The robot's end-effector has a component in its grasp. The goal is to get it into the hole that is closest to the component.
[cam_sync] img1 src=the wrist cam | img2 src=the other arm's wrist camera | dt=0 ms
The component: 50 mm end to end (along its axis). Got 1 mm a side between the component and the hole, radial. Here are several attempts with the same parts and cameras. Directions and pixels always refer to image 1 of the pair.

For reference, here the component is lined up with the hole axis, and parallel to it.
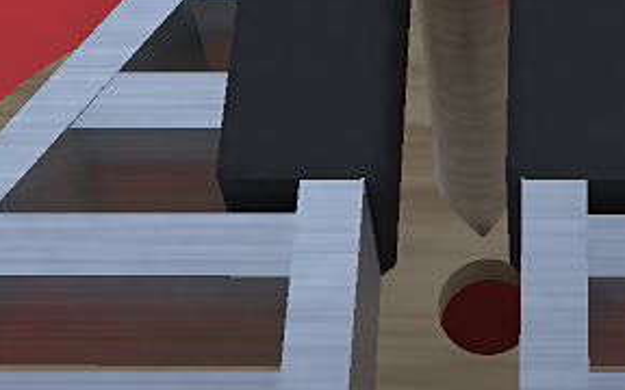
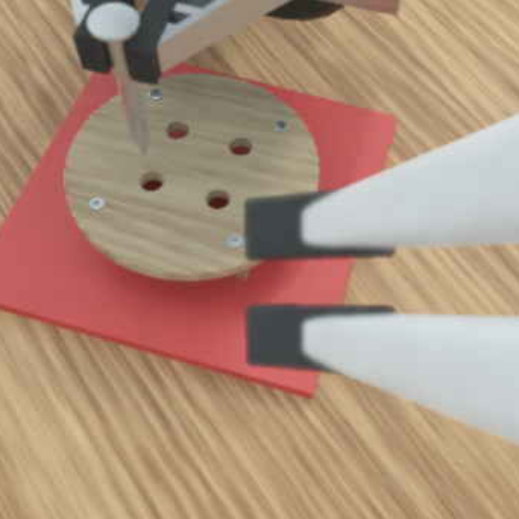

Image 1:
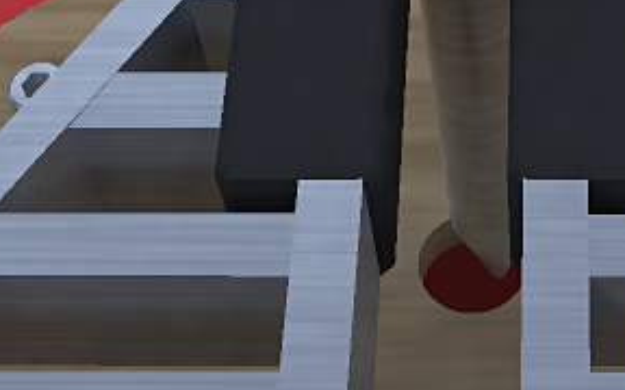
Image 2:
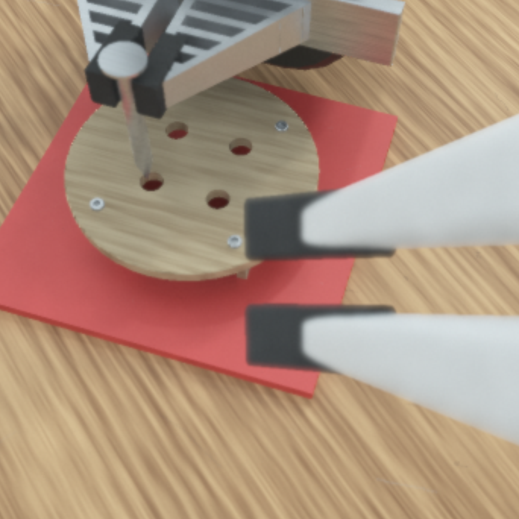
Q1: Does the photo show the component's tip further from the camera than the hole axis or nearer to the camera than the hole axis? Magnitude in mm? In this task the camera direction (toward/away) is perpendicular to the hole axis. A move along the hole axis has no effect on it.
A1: 1.0 mm nearer

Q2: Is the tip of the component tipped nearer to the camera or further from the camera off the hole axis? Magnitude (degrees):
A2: 0°
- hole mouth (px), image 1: (473, 262)
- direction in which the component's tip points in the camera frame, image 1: [0.03, 0.68, 0.74]

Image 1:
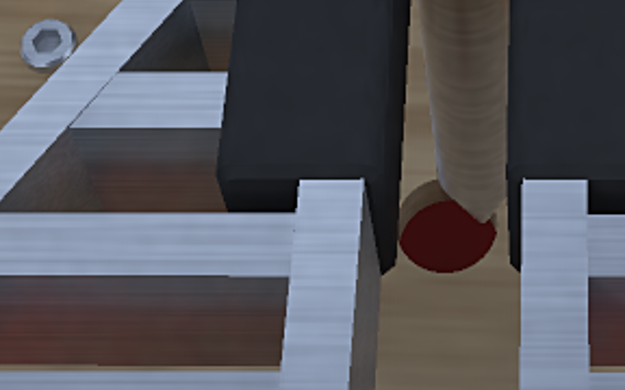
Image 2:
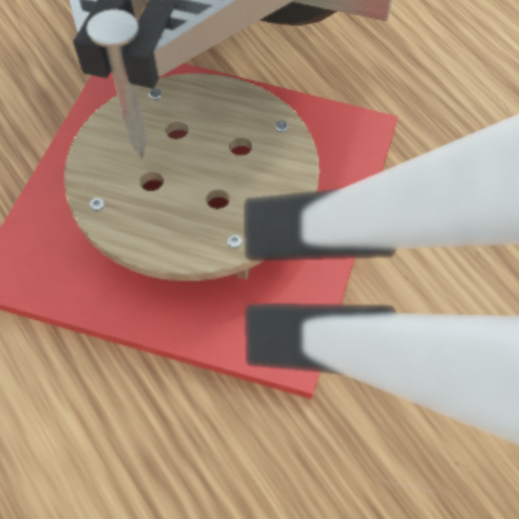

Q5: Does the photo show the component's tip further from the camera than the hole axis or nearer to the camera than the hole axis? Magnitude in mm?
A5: 3.1 mm nearer

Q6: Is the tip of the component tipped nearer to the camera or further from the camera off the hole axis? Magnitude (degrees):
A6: 1° further
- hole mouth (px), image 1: (446, 224)
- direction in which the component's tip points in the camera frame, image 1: [0.00, 0.59, 0.80]
